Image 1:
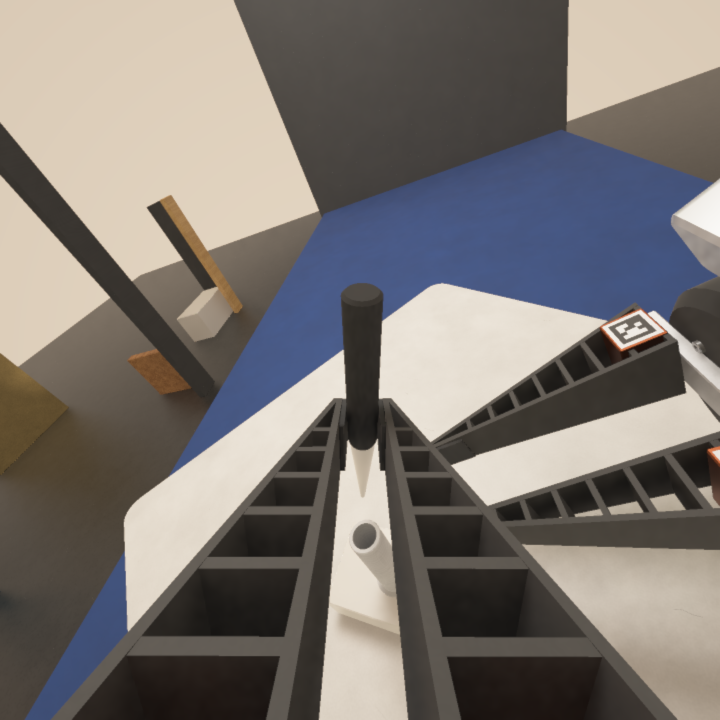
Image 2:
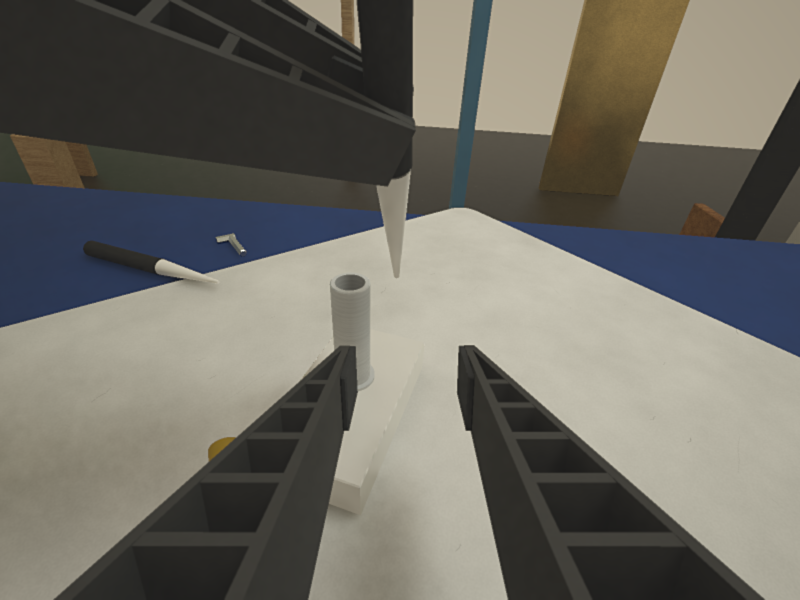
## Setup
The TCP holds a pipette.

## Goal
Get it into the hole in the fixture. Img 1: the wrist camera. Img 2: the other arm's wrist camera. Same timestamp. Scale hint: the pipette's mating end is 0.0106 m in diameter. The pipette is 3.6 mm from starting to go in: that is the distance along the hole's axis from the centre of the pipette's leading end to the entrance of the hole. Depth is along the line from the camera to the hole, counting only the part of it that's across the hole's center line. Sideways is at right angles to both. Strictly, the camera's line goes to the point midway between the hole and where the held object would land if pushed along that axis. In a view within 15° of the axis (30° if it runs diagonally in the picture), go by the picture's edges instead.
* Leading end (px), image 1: [362, 495]
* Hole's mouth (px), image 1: [364, 535]
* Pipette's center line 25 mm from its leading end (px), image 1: [362, 468]
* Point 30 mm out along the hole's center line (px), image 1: [340, 503]
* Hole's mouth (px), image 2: [350, 282]
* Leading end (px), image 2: [396, 276]
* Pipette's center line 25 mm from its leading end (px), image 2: [394, 226]
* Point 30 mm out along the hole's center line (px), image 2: [347, 206]
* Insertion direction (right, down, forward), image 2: [-0.05, 0.82, 0.56]
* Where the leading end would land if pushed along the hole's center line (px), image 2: [396, 284]
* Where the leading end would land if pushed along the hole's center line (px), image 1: [365, 499]

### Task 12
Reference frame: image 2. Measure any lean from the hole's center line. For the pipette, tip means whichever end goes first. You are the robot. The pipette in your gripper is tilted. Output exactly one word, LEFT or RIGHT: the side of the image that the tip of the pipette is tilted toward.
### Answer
RIGHT

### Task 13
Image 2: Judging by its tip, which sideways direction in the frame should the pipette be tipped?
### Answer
Left

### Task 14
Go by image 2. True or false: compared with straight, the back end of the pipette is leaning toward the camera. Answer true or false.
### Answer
true

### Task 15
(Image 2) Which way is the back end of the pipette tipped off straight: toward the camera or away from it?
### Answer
The back end is tipped toward the camera.
